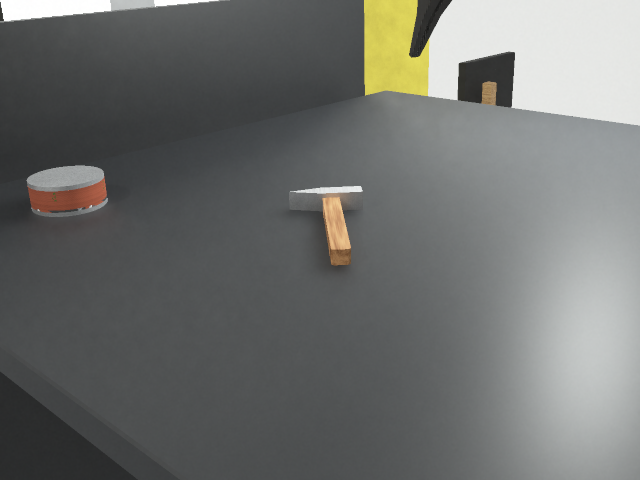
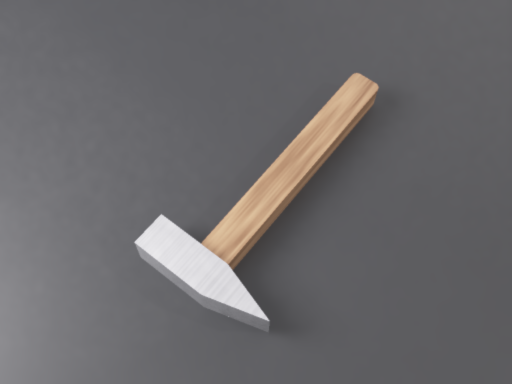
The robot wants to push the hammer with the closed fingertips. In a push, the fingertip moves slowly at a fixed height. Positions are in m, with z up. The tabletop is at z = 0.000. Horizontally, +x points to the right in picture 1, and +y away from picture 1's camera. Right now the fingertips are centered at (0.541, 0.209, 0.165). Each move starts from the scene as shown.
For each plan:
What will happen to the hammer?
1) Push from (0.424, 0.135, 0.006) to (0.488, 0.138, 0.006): It slides, and turns counterclockwise by about 35° (seen from above).
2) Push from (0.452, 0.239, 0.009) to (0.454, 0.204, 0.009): It slides along with almost no turn.
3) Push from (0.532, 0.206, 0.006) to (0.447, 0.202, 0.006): It slides along with almost no turn.
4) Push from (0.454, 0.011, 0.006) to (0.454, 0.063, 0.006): It slides along with almost no turn.
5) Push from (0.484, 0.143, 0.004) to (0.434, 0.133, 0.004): It slides, and turns clockwise by about 25° (seen from above).
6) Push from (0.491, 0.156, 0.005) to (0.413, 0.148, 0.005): It slides, and turns clockwise by about 40° (seen from above).
